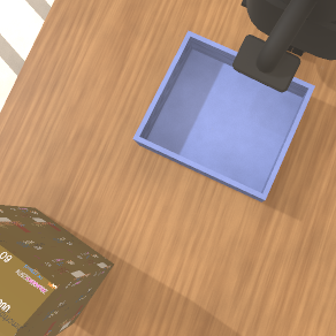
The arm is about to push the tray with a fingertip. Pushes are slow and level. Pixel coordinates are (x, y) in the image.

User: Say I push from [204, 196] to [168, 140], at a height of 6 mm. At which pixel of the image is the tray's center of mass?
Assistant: [224, 118]

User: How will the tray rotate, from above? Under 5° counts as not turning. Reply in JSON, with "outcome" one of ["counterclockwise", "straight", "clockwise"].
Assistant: {"outcome": "clockwise"}
